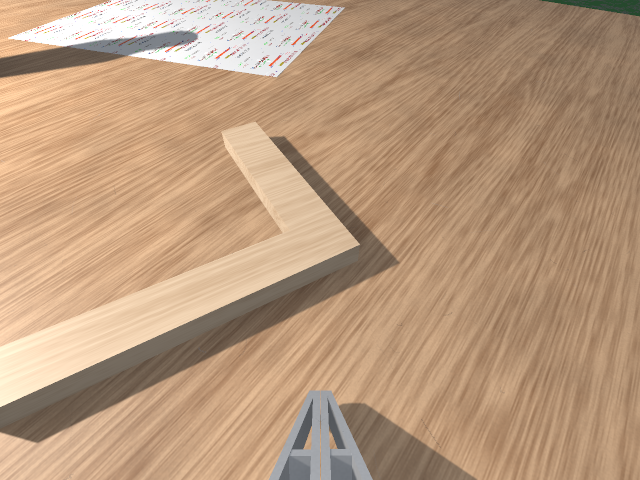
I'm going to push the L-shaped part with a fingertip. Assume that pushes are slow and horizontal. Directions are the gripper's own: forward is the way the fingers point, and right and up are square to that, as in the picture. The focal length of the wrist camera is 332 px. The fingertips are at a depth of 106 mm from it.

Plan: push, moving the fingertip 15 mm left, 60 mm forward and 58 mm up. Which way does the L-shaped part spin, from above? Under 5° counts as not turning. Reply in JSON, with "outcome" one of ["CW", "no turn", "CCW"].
{"outcome": "CCW"}

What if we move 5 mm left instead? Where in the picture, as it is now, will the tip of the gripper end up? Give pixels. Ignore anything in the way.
(303, 402)
